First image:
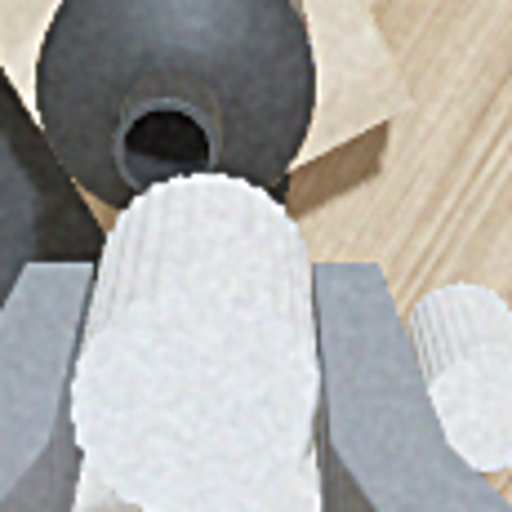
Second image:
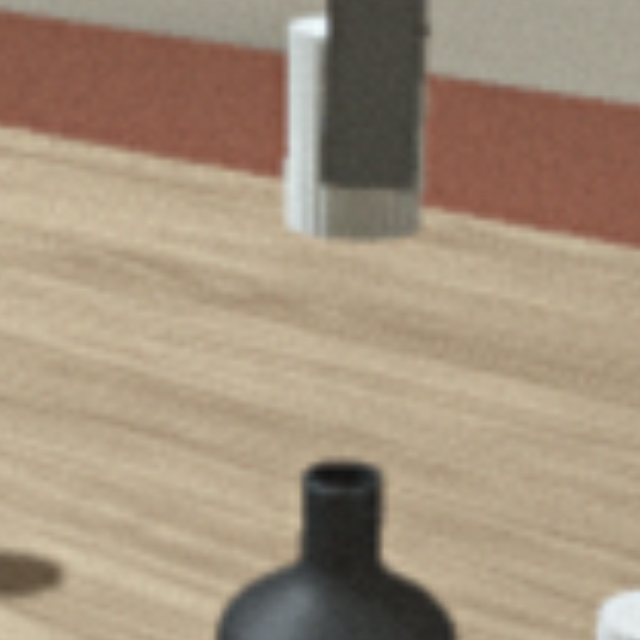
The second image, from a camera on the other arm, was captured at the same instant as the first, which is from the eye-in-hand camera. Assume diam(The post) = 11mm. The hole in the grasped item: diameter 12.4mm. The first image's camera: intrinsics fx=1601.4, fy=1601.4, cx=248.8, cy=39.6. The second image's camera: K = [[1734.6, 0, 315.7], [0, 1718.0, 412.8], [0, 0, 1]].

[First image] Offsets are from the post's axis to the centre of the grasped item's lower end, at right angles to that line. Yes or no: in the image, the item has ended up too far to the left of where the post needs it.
No
